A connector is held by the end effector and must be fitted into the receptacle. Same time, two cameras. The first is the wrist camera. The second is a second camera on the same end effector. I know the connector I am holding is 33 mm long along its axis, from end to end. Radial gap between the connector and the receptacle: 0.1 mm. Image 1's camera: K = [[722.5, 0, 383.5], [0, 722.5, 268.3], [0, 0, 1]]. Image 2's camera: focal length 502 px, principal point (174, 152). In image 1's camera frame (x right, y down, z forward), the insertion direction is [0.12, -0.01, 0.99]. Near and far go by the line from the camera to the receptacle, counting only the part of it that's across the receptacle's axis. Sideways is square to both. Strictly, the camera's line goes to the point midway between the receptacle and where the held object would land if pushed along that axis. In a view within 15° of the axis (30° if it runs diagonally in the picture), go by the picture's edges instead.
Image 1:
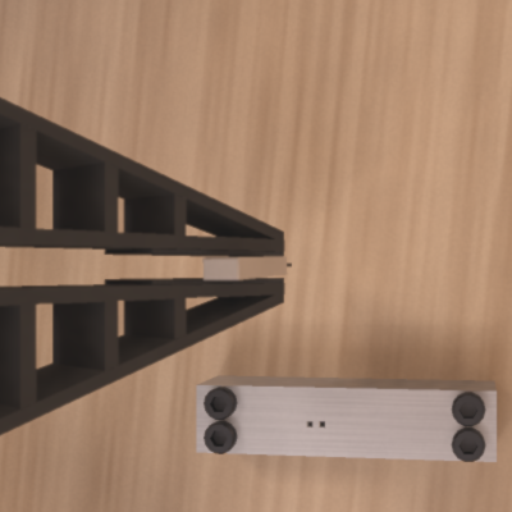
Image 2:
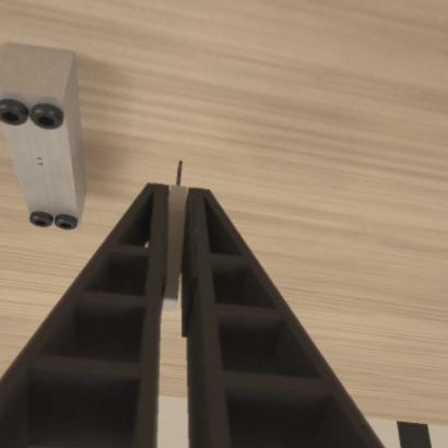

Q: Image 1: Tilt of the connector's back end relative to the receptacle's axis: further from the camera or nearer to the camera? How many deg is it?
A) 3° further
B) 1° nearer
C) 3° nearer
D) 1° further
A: A
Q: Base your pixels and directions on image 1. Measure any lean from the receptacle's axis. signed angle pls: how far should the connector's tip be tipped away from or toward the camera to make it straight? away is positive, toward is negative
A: +3°
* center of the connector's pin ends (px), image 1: (284, 264)
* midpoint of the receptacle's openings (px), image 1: (316, 424)
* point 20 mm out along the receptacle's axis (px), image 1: (291, 449)
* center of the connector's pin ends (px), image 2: (179, 164)
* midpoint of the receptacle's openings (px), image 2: (39, 161)
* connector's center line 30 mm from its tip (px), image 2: (168, 292)
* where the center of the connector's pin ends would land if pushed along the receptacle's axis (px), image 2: (180, 163)
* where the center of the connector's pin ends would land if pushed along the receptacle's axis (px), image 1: (284, 264)
